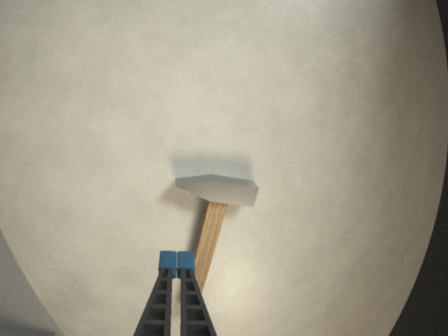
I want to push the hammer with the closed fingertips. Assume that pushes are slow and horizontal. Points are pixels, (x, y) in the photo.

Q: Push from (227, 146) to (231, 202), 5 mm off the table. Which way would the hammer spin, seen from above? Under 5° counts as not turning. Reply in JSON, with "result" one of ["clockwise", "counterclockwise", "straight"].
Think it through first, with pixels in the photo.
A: In the photo, it goes mostly down.
The center of mass is at (220, 200).
The push's line passes right of the center of mass.
Pushing down, right of the center of mass, turns it clockwise.
Answer: {"result": "clockwise"}
